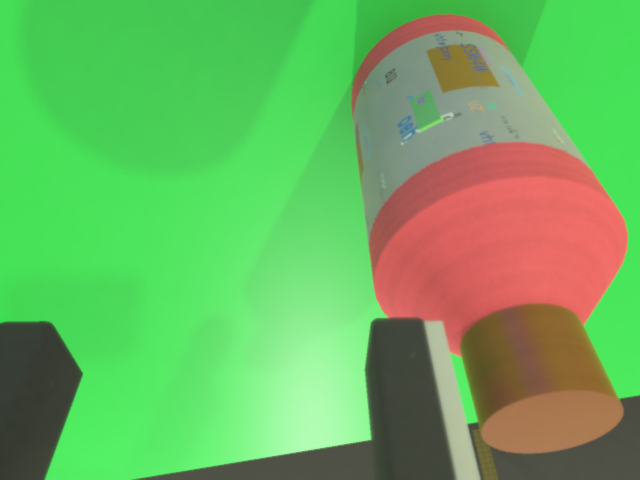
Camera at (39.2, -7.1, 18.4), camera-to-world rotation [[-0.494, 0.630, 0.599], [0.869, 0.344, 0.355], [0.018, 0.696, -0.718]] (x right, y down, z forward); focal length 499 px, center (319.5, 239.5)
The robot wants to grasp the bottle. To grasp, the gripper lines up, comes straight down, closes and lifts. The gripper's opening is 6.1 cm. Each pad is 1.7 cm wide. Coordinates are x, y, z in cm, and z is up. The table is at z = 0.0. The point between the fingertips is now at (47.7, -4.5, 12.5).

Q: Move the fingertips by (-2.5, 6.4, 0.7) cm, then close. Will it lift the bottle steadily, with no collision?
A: Yes.
